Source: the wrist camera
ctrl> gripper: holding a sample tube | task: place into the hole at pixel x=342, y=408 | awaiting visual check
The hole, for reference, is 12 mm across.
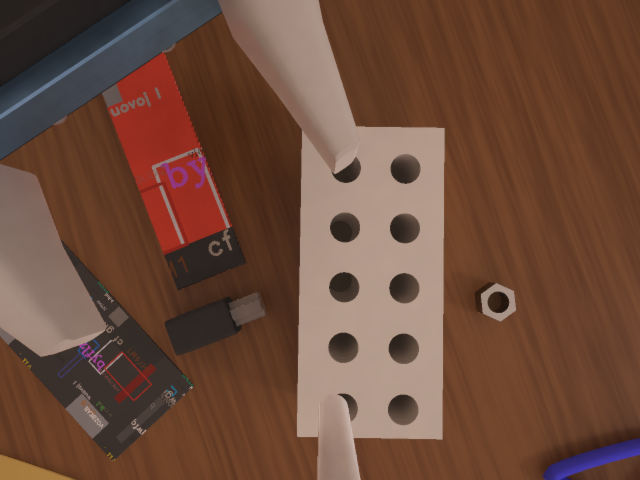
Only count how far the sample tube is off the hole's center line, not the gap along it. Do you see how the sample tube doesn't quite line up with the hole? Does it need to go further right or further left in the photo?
It needs to go further right.
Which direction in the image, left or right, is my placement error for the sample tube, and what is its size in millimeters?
Left, 3.3 mm
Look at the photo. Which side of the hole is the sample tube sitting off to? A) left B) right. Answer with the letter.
A
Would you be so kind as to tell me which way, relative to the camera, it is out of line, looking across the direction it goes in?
Toward the camera
